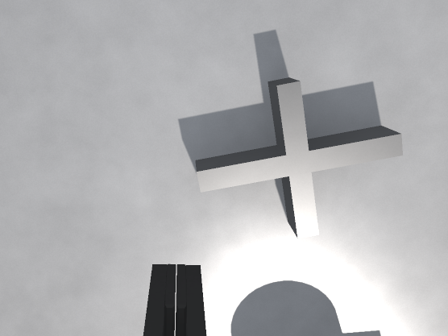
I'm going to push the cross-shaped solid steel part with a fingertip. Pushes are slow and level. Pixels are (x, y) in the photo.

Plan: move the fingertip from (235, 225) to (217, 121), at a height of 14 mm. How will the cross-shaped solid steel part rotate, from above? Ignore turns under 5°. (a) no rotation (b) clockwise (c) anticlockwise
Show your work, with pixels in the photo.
In the photo, it goes mostly up.
The center of mass is at (293, 158).
The push's line passes left of the center of mass.
Pushing up, left of the center of mass, turns it clockwise.
Answer: b
